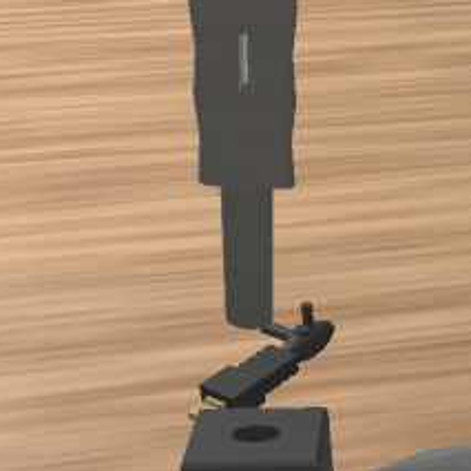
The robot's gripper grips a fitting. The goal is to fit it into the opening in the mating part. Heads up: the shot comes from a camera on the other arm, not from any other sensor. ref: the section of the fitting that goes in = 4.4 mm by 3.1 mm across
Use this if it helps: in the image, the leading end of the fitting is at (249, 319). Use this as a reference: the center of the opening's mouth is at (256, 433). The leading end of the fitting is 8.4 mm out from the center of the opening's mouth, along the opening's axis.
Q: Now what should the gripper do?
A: Tilt the fitting's back end 5° to the left and 15° away from the viewer, pivoting on its tip. Roll it 7° clockwise, as seen from its back end. Shift the fitting 0.7 mm to the left and 6.9 mm toward the viewer. Then slide it straight in.
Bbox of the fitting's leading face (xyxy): [225, 309, 272, 329]
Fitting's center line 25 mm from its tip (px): (244, 53)
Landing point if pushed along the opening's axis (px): (259, 400)
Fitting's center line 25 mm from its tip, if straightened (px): (212, 25)
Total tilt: 16°
